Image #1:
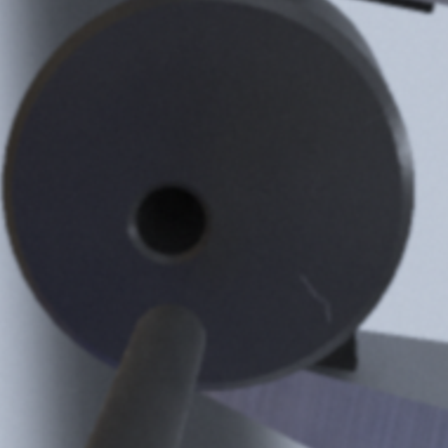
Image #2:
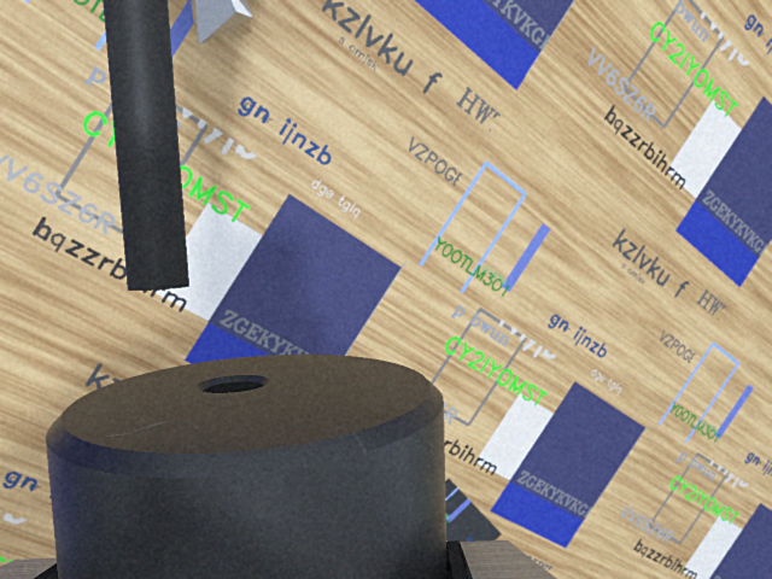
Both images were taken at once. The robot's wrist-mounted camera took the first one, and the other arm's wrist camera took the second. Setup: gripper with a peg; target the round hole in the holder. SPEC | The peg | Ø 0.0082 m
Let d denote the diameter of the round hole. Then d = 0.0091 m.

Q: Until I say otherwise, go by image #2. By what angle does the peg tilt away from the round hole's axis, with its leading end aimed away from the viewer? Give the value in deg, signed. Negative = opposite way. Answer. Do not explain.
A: -1.0
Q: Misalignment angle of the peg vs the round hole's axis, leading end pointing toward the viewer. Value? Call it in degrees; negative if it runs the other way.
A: 1.0
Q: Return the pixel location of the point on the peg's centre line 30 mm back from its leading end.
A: (141, 70)
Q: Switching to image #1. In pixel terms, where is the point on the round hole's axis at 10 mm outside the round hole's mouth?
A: (160, 246)
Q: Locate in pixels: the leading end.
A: (169, 338)
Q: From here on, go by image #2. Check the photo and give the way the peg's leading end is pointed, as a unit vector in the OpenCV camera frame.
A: [0.04, 0.99, 0.09]
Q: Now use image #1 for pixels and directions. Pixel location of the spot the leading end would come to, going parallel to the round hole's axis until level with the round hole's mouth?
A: (183, 294)
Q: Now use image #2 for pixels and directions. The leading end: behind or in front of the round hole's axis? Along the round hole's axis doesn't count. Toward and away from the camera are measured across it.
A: in front
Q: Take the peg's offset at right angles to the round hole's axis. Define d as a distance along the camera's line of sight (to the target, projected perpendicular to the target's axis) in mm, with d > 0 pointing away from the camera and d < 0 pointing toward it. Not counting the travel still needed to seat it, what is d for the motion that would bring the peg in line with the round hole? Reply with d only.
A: 0.6
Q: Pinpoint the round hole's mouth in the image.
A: (233, 383)
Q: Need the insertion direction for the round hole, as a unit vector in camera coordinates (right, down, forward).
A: [0.03, 0.99, 0.10]
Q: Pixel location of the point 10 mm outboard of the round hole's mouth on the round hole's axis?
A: (229, 317)
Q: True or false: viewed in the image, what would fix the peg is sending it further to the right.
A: True
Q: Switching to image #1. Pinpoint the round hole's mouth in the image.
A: (170, 222)
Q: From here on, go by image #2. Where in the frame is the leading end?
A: (159, 288)
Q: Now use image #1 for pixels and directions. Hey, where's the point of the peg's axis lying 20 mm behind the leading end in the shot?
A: (142, 419)
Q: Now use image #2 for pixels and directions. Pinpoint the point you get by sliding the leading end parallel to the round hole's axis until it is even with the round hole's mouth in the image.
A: (166, 391)
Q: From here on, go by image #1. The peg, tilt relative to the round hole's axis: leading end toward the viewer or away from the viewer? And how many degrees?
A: toward, 1.0 degrees
